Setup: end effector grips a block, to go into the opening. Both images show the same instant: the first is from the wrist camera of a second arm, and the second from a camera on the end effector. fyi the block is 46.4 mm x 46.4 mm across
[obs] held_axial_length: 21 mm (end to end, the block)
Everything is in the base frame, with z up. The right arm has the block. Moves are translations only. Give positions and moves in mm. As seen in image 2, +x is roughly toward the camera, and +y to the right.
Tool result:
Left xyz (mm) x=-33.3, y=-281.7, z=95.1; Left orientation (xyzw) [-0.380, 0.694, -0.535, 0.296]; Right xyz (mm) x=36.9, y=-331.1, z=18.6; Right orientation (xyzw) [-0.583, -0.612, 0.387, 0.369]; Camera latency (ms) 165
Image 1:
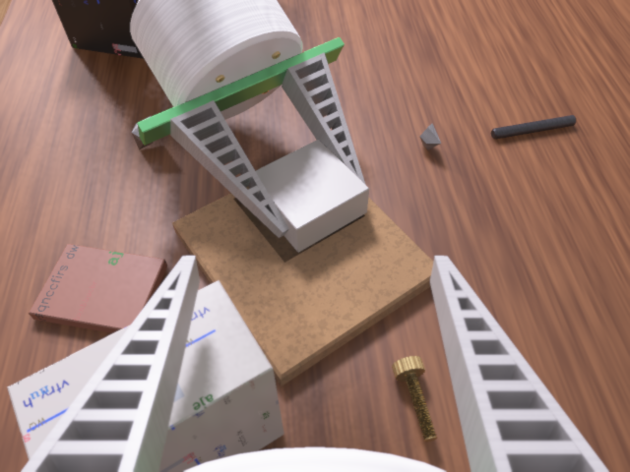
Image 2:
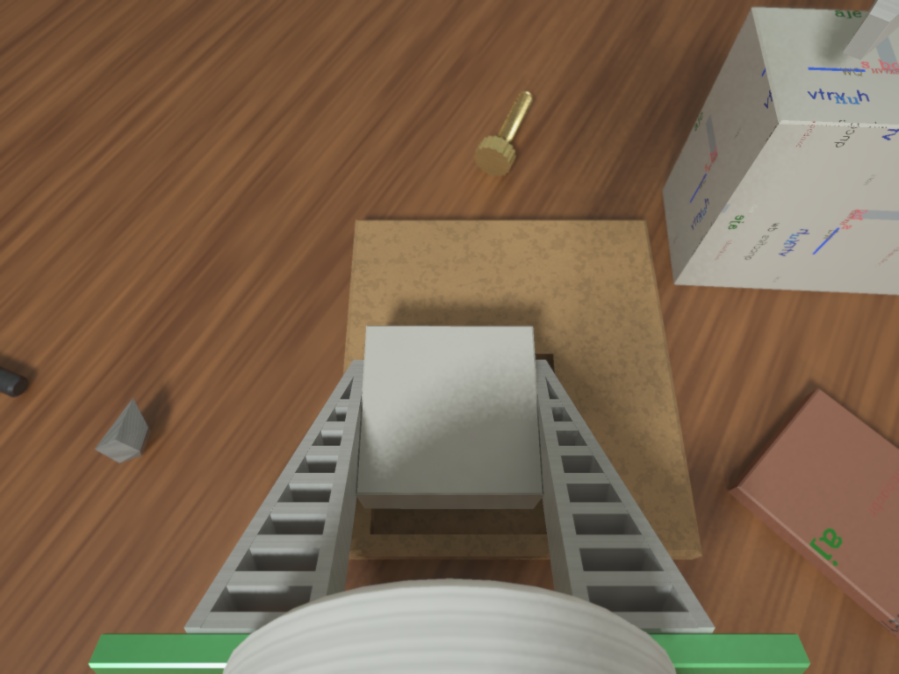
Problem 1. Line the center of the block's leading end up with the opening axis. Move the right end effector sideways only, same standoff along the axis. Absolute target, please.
x=39.6, y=-325.6, z=18.6

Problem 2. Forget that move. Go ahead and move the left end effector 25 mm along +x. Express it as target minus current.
x=25.0, y=0.0, z=0.0
